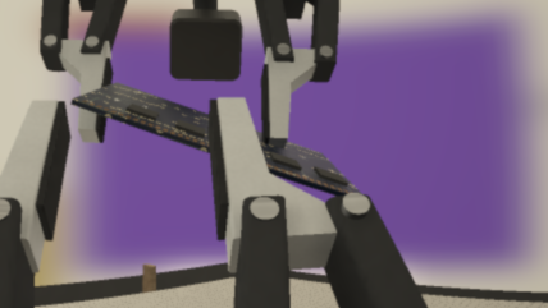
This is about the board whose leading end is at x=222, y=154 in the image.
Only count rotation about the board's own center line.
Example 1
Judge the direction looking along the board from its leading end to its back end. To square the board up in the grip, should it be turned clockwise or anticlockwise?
Anticlockwise
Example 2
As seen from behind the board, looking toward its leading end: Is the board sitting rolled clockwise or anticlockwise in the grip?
Anticlockwise
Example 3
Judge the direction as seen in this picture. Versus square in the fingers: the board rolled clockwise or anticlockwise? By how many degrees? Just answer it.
17° clockwise
